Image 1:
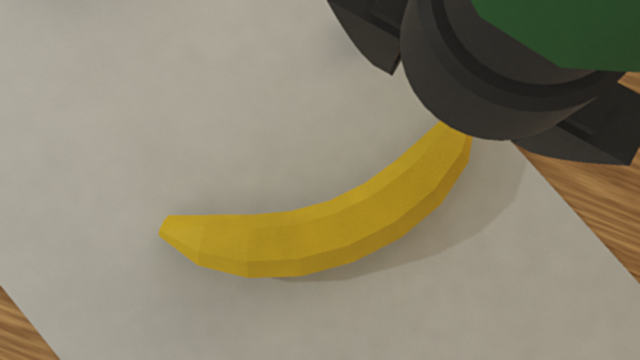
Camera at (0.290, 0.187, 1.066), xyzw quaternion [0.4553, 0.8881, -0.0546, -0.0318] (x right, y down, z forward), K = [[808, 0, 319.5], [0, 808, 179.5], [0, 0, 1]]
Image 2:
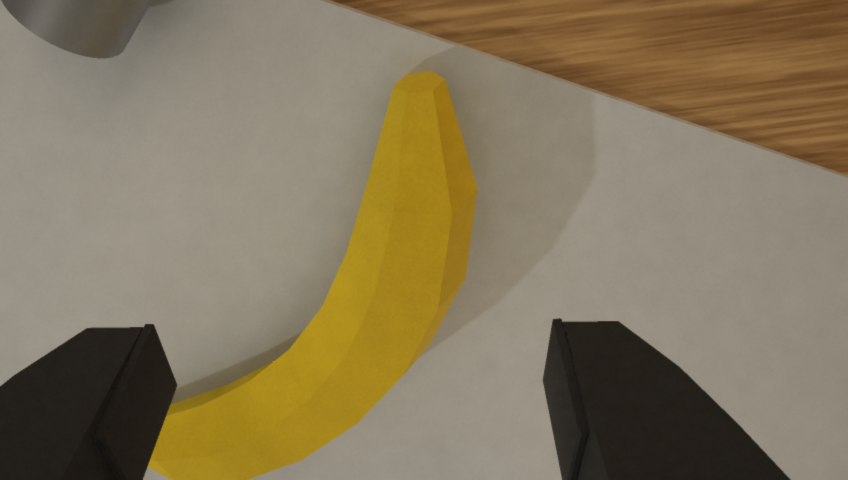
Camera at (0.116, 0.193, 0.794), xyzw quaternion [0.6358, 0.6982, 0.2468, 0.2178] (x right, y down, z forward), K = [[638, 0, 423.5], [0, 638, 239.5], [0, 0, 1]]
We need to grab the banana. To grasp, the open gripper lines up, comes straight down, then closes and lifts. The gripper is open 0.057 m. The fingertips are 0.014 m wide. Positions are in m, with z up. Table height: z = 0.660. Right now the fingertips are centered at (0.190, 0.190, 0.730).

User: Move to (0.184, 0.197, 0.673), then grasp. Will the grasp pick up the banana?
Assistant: No

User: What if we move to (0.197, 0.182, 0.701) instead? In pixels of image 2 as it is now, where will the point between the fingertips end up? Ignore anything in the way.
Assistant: (325, 263)

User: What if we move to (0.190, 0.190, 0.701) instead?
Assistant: (368, 236)

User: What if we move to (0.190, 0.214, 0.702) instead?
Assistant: (498, 249)

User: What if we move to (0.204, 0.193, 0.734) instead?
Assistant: (370, 433)
